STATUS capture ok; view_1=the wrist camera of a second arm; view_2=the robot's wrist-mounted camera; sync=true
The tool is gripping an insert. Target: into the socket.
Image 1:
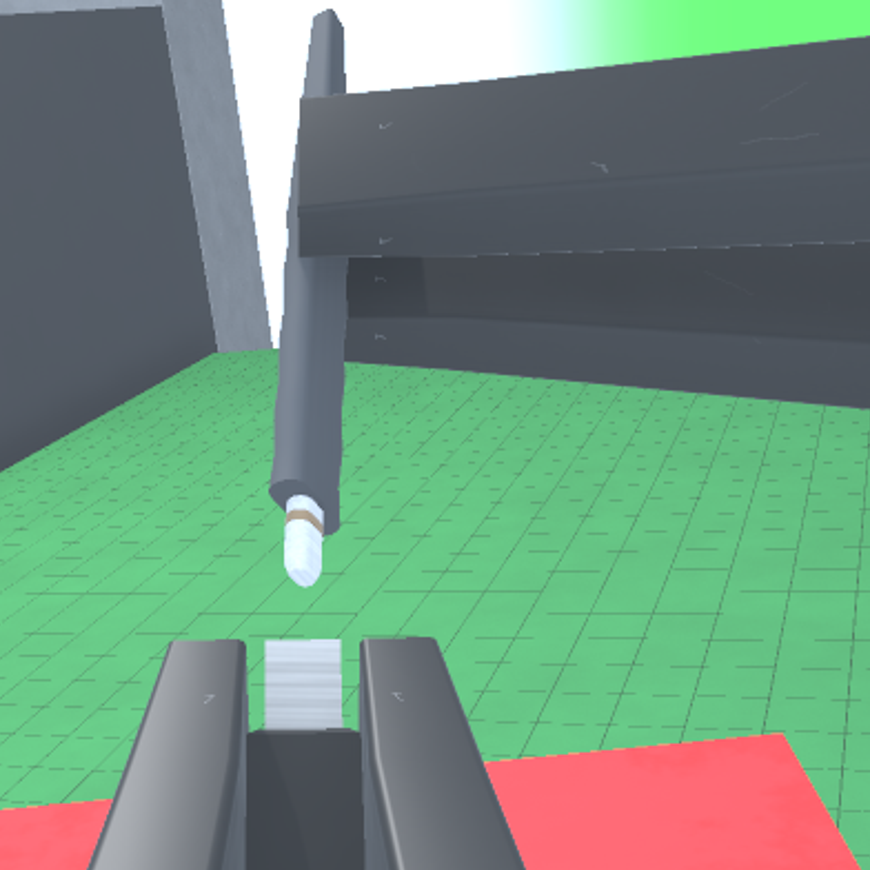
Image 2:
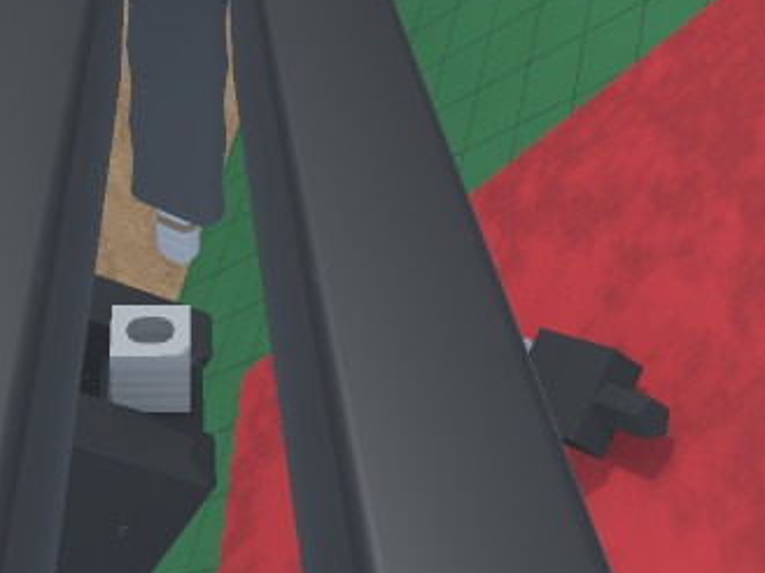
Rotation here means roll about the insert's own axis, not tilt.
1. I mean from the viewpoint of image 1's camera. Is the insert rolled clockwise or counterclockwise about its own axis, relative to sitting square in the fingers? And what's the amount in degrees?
counterclockwise, 29°
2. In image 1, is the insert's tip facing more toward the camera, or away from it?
toward
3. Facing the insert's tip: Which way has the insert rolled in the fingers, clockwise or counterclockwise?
counterclockwise
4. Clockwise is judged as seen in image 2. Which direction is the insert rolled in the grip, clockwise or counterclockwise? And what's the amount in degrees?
clockwise, 29°
